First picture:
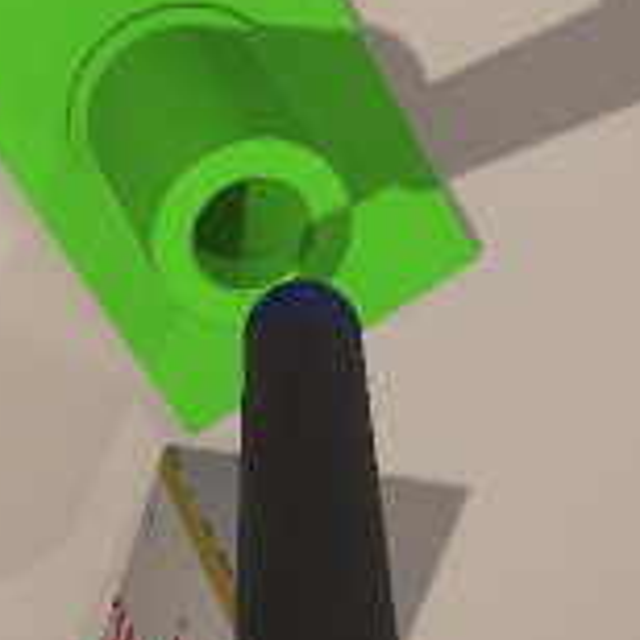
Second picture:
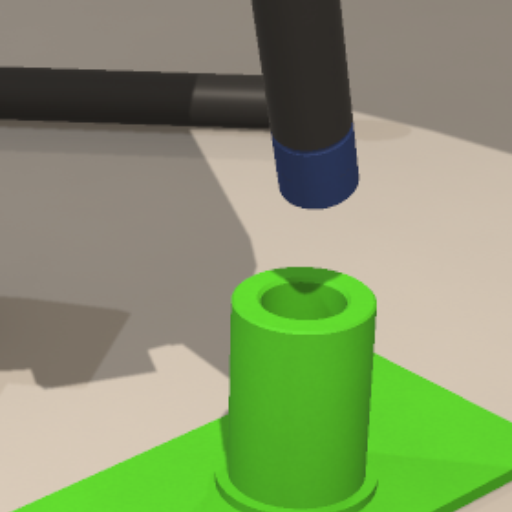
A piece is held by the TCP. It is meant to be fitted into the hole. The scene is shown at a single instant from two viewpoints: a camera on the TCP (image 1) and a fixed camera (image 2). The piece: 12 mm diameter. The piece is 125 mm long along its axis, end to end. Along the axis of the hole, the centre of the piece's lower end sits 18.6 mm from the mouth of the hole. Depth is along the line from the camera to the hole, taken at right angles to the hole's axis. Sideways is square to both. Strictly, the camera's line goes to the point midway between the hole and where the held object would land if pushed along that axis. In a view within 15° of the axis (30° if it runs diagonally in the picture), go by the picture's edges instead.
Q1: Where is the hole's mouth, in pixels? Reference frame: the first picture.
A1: (254, 237)
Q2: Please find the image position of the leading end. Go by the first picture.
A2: (302, 333)
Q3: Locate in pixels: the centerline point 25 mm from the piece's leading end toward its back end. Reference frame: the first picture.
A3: (306, 412)
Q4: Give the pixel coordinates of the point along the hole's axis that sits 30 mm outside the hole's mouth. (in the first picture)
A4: (337, 375)
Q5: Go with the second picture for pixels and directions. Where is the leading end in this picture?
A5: (319, 186)
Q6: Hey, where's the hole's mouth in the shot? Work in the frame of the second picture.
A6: (304, 298)
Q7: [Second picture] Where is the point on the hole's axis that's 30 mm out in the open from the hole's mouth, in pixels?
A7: (312, 114)
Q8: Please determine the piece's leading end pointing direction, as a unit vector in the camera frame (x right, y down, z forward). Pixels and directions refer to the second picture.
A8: [0.16, 0.61, 0.78]
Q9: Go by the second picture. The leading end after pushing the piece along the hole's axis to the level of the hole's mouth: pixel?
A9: (314, 297)
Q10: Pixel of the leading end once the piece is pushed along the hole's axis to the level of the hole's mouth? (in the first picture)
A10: (252, 250)
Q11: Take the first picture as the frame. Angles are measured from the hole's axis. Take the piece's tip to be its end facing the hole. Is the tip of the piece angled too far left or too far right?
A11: Too far right
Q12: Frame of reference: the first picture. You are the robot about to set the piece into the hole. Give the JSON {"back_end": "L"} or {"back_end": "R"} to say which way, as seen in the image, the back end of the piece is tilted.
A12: {"back_end": "L"}
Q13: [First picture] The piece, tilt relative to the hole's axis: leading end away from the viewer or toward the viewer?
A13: away
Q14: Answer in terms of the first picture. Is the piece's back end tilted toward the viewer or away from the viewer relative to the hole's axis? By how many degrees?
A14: toward, 19°
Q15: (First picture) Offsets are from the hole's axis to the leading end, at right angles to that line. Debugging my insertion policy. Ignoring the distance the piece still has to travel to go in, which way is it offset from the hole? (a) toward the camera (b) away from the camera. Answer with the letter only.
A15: b
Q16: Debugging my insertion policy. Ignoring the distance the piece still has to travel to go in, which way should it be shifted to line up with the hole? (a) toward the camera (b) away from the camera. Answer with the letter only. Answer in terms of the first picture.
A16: a
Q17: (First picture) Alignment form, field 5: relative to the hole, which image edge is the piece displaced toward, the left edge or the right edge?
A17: Left edge
